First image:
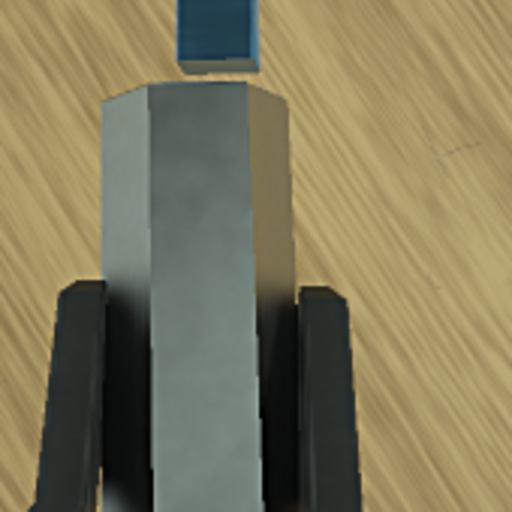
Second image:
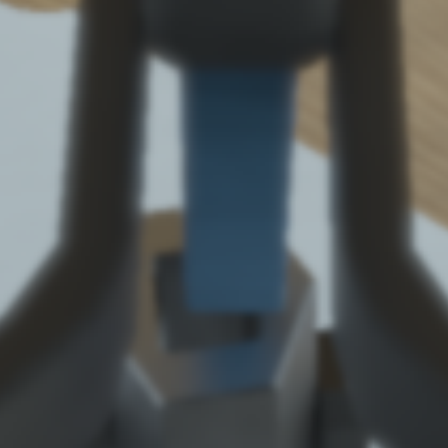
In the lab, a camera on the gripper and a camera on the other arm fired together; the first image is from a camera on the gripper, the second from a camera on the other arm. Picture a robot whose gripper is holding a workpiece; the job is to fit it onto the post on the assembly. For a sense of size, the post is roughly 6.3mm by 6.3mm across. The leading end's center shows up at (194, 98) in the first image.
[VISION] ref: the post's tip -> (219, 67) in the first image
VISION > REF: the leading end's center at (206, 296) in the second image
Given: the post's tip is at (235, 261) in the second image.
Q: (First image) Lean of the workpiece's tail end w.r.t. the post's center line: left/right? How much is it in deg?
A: 1 degree right
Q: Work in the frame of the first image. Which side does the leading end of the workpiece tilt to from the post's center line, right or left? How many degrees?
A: 1 degree left
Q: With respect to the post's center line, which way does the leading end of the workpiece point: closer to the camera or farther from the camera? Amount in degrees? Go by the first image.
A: 3 degrees farther
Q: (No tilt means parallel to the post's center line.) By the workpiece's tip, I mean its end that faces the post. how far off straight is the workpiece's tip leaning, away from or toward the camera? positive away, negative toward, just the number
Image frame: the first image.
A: +3°
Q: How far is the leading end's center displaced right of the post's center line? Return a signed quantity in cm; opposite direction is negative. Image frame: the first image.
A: -0.2
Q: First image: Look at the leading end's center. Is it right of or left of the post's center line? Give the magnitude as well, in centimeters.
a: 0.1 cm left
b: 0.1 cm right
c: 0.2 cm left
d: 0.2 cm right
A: c
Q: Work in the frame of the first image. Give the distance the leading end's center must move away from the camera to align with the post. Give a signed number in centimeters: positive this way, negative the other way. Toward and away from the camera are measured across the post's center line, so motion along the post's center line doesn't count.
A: 0.1
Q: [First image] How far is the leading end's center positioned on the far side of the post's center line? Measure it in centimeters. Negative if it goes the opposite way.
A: -0.1
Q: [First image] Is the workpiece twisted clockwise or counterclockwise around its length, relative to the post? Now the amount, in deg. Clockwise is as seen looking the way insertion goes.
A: 9 degrees clockwise
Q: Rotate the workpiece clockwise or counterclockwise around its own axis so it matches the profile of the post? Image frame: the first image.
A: Counterclockwise
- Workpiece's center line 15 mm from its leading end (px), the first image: (198, 293)
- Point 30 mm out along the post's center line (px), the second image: (232, 422)
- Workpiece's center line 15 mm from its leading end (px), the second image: (211, 389)
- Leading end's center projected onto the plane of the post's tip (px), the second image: (205, 279)
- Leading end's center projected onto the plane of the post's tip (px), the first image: (194, 65)
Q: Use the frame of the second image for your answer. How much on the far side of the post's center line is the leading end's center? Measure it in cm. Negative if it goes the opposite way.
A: -0.1
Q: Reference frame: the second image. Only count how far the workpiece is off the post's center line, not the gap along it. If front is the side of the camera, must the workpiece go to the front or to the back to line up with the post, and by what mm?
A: To the back, 1 mm.
